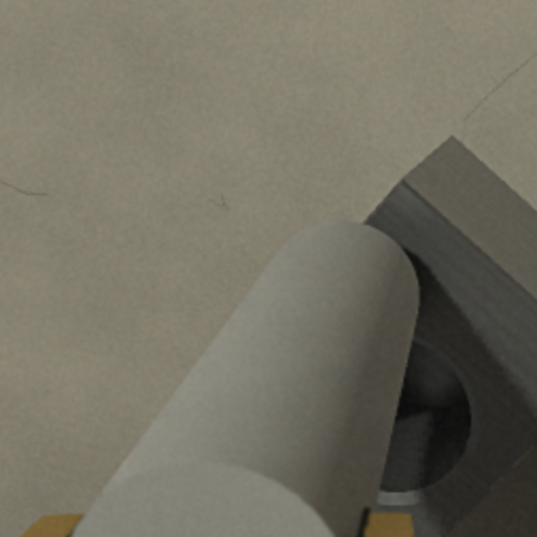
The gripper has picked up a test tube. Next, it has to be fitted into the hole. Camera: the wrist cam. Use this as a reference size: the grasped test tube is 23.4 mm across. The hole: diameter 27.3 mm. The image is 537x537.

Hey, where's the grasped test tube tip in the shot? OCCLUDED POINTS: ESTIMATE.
[343, 293]
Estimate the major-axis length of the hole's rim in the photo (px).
168
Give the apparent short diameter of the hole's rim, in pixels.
152
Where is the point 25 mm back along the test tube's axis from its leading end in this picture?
[319, 346]
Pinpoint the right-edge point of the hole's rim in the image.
[469, 424]
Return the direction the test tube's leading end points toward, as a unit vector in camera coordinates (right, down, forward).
[0.01, -0.21, 0.98]
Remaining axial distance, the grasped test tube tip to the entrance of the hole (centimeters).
0.8 cm
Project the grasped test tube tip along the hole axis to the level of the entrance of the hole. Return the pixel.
[356, 279]
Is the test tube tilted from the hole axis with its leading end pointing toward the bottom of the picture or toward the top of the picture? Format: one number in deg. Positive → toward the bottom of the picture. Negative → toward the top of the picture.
1
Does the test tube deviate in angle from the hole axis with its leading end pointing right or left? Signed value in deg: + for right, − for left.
-8
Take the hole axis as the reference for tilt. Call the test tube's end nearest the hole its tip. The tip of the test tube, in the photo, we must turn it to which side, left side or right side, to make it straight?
right
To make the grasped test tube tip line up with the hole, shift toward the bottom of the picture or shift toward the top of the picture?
down
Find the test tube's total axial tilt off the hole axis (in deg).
8
